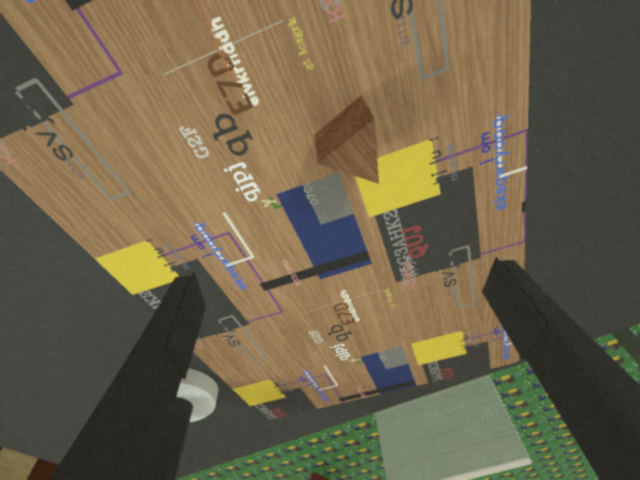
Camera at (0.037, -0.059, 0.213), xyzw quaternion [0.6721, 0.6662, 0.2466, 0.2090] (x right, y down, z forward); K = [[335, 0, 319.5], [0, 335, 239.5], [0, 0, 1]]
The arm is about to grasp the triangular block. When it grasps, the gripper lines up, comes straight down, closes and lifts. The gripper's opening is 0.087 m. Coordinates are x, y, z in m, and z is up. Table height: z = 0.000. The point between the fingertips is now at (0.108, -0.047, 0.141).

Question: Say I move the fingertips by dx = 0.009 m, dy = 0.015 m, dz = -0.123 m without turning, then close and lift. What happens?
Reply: It's held firmly, and lifts cleanly.

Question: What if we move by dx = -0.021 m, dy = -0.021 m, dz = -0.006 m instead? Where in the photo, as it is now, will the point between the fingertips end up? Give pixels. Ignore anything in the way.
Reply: (272, 216)

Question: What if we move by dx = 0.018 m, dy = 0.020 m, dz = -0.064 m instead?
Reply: (370, 213)
